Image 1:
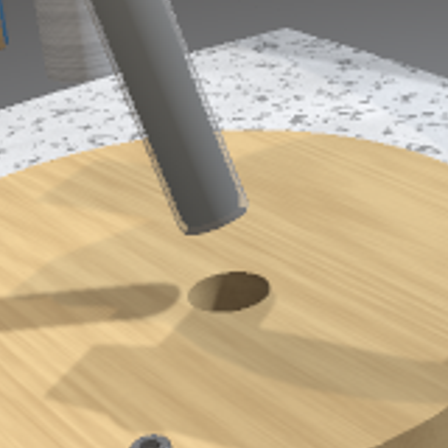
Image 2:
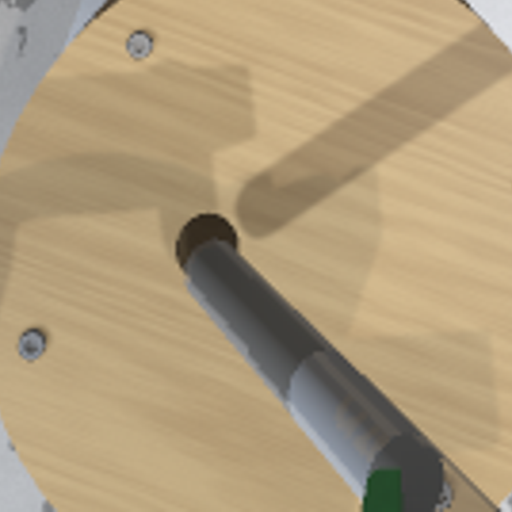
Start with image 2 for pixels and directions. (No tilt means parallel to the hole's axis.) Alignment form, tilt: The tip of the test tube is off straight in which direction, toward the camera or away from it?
The tip is off straight by 3° away from the camera.

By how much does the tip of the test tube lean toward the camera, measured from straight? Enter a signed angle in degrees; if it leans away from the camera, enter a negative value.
-3°

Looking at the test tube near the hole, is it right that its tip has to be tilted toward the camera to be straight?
Yes

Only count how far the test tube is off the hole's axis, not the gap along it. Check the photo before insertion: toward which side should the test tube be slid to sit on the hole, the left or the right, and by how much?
The left, 1.0 mm

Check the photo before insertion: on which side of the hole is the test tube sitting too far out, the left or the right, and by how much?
The right, 1.0 mm

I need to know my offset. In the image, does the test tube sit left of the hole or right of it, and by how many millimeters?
Right of it, 1.0 mm

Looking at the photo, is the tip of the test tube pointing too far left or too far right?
It's pointing too far left.

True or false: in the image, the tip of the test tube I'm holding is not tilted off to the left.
False
